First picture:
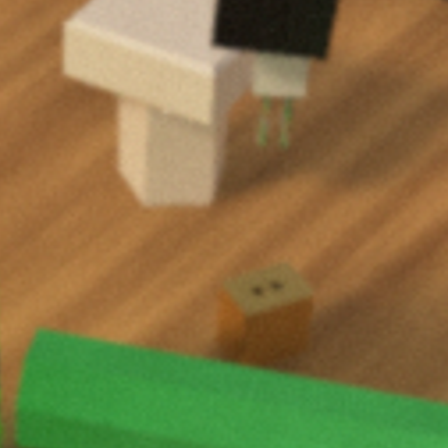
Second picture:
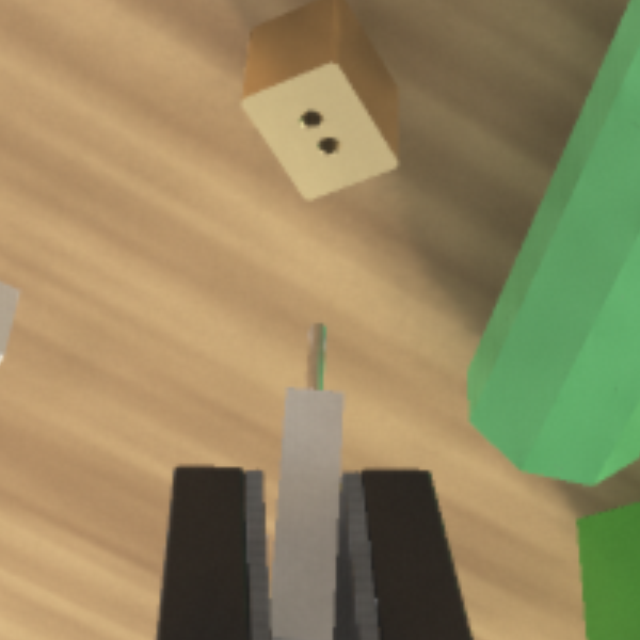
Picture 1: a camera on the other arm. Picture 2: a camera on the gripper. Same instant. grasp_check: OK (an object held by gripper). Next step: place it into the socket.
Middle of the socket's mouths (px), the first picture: [267, 287]
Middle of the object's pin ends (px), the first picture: [273, 143]
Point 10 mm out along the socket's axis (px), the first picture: [273, 235]
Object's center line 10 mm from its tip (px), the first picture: [279, 82]
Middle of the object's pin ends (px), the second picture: [316, 343]
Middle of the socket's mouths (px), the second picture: [320, 133]
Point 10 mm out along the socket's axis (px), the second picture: [315, 201]
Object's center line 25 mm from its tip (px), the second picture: [302, 581]
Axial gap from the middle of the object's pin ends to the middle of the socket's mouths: 26.7 mm
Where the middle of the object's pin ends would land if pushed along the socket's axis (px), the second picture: [329, 148]
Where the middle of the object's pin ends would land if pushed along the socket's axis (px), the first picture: [257, 290]
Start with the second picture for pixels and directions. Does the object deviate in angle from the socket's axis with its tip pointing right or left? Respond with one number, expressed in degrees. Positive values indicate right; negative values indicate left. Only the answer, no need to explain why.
0
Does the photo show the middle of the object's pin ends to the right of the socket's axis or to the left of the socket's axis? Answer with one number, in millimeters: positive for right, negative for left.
0.9
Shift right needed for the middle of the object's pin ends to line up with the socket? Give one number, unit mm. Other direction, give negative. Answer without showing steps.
-0.9
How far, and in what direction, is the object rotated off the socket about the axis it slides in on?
31 degrees clockwise
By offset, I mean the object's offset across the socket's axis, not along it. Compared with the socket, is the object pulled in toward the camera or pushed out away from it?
Pushed out
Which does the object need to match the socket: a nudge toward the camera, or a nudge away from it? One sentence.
It needs a nudge toward the camera.
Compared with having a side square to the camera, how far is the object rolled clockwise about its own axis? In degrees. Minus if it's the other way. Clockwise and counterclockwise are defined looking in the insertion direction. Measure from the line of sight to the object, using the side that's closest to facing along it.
1
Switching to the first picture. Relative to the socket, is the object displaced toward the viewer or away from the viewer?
Toward the viewer
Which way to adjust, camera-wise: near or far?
Far.
